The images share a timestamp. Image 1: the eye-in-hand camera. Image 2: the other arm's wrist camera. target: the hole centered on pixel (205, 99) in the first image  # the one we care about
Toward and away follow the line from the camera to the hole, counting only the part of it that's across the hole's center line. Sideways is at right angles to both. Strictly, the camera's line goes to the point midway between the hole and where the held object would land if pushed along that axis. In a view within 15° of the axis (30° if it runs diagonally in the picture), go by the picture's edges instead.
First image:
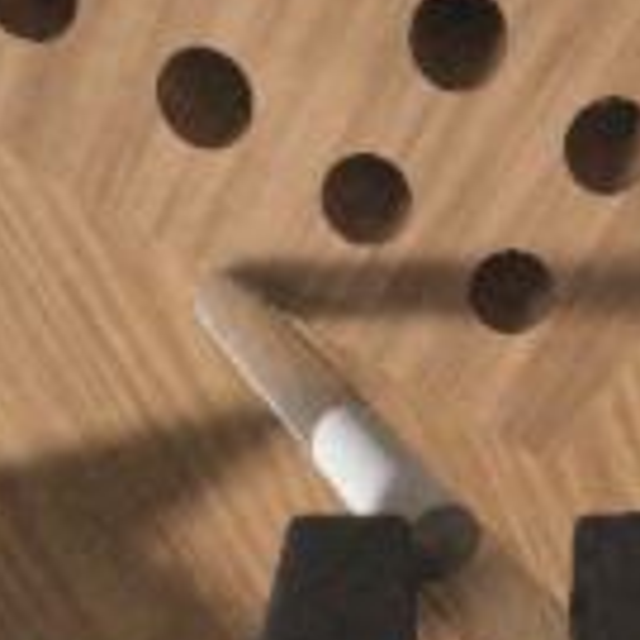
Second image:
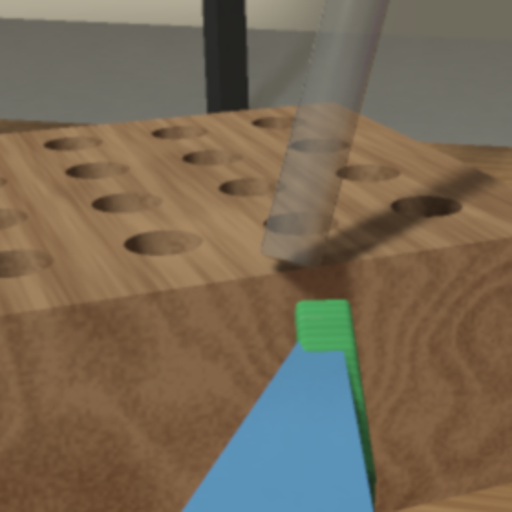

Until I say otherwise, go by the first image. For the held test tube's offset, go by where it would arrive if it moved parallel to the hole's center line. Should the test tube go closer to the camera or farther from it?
Closer
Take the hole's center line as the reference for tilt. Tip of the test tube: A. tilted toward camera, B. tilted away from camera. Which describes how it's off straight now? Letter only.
B
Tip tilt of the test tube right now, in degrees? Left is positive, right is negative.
+22°
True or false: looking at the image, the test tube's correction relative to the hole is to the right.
False
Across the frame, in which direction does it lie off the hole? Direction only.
right
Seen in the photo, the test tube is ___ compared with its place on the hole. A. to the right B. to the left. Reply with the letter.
A
